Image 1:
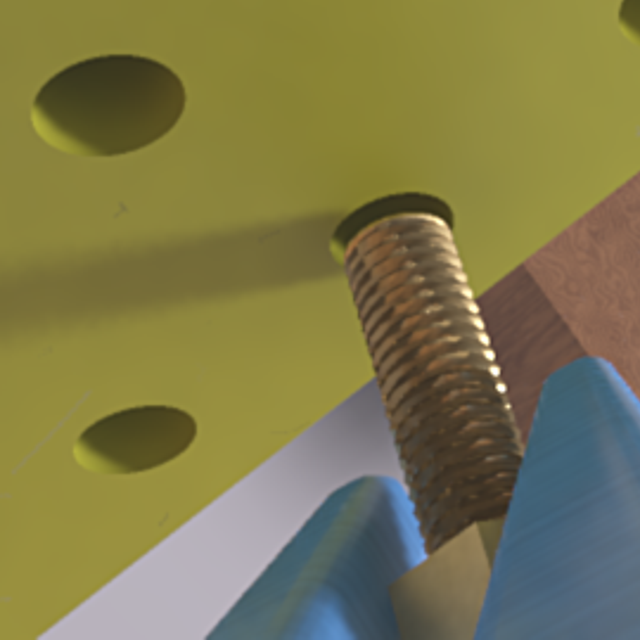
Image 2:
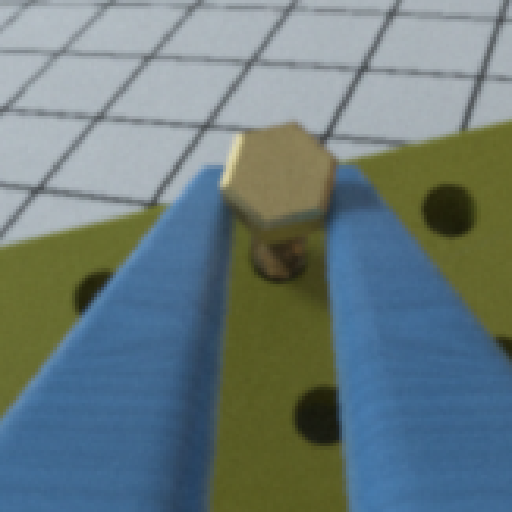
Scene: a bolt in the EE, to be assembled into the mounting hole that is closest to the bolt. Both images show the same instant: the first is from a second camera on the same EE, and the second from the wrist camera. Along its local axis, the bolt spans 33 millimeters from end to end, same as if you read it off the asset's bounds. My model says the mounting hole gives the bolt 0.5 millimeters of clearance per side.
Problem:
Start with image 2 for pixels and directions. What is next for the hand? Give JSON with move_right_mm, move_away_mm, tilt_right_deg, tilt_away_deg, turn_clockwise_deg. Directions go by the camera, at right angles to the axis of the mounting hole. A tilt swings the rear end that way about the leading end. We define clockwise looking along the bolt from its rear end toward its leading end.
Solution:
{"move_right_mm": 0.0, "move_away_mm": -0.1, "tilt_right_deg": 0, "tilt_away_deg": 0, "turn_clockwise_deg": 0}
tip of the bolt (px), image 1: (396, 246)
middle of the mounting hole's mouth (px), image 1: (393, 233)
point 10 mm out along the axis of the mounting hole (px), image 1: (429, 348)
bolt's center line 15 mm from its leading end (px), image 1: (452, 424)
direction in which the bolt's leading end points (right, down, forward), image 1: [-0.34, -0.71, 0.62]
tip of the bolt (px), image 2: (279, 252)
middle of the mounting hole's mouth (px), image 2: (279, 255)
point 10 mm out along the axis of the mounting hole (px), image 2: (279, 234)
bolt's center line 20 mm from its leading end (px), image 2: (279, 207)
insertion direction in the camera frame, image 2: [0.00, 0.37, 0.93]
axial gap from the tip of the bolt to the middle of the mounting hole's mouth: 1.1 mm
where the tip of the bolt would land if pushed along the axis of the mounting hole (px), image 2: (279, 254)
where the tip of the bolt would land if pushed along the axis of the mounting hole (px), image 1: (393, 234)
